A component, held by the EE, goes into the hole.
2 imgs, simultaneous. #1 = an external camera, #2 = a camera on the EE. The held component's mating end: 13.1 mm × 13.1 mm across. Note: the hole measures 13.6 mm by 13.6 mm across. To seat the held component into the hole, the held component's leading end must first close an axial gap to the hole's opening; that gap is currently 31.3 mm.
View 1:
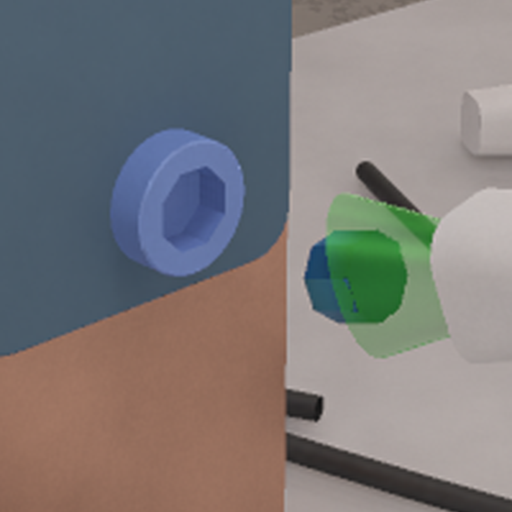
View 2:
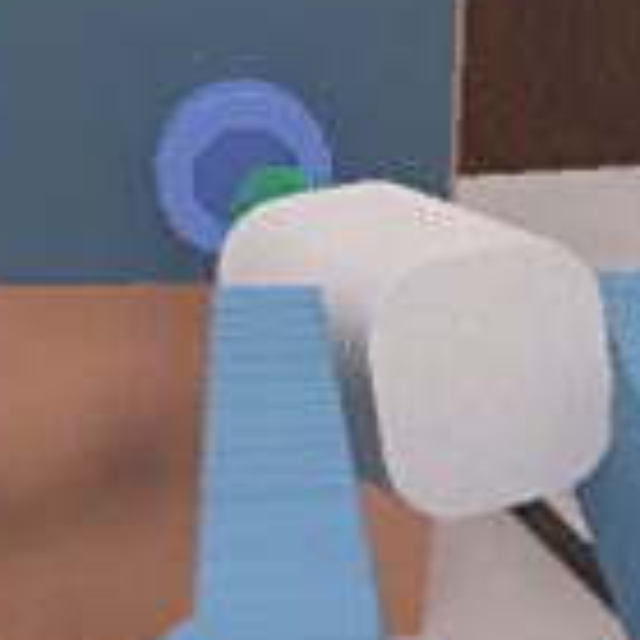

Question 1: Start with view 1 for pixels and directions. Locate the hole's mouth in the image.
(194, 209)
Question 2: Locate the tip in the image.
(332, 277)
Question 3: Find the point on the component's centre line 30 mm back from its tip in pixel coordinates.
(488, 276)
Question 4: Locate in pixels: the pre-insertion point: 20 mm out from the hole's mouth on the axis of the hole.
(281, 245)
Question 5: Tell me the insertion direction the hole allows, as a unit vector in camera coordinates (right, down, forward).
[-0.74, -0.32, 0.59]
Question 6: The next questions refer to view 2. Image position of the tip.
(275, 282)
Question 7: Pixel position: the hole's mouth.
(245, 177)
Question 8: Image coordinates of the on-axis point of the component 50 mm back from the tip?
(410, 342)
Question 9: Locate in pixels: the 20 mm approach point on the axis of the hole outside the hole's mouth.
(263, 232)
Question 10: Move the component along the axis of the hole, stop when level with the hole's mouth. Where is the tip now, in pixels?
(245, 190)
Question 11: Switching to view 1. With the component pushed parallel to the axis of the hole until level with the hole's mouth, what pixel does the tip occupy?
(194, 219)
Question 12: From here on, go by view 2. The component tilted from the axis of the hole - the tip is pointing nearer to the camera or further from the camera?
Further
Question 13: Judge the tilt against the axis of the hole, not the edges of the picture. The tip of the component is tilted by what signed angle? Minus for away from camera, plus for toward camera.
-15.0°
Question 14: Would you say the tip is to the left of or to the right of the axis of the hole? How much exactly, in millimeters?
Left, 1 mm
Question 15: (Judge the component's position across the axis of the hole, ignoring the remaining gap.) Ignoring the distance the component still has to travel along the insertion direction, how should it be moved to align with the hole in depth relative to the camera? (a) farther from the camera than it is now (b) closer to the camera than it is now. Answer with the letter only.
b
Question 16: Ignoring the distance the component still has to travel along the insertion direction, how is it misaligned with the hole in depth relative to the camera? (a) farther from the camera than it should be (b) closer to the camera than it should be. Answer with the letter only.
a
